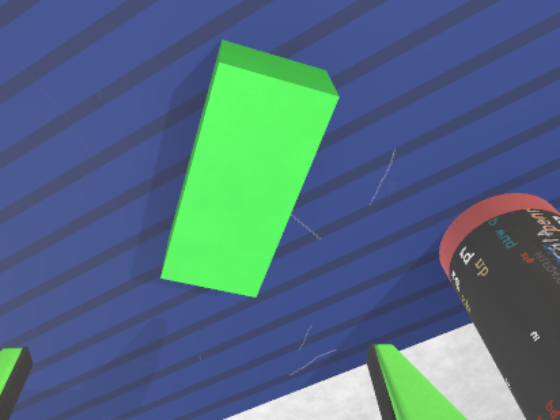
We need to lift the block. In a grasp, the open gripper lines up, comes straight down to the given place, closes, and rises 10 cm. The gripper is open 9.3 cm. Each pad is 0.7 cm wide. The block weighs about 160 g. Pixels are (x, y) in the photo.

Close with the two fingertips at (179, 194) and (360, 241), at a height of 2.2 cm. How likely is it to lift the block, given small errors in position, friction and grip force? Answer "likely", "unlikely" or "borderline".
borderline
